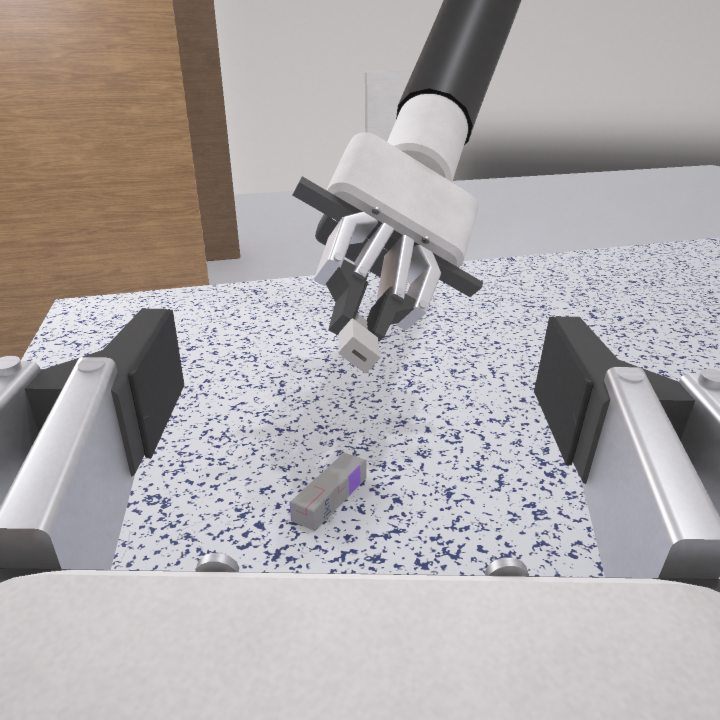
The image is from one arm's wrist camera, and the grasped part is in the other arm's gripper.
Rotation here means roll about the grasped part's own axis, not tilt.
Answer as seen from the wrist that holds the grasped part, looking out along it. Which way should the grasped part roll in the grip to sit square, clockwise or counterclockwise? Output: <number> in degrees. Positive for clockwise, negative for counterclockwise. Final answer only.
10

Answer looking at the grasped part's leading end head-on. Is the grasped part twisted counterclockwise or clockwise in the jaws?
clockwise

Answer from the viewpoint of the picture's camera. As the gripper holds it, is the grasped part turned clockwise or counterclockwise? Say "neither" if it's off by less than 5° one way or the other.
clockwise
